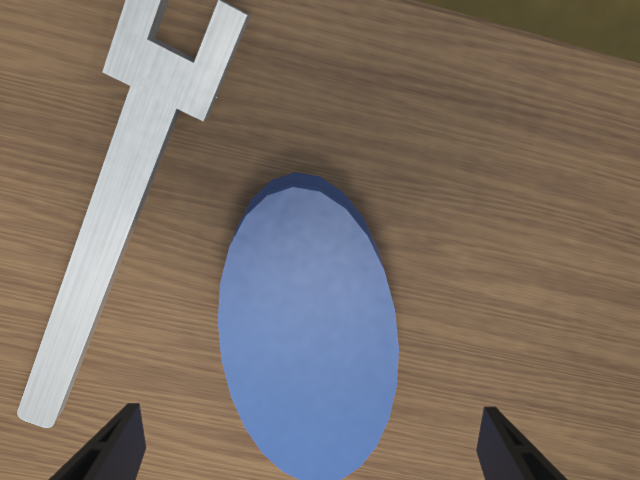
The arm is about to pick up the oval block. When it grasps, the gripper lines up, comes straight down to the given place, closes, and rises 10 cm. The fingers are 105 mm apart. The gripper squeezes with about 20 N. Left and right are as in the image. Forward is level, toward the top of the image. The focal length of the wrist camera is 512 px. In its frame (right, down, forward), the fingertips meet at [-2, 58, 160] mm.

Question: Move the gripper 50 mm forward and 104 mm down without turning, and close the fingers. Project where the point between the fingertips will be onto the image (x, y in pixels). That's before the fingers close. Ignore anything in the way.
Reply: [314, 179]

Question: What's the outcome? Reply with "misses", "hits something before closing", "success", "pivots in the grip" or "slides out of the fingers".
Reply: slides out of the fingers

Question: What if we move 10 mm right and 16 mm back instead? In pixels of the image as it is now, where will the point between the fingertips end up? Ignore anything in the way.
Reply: [342, 466]

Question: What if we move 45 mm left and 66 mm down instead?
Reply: [208, 315]

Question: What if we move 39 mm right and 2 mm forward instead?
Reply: [438, 422]

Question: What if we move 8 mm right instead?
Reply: [339, 427]
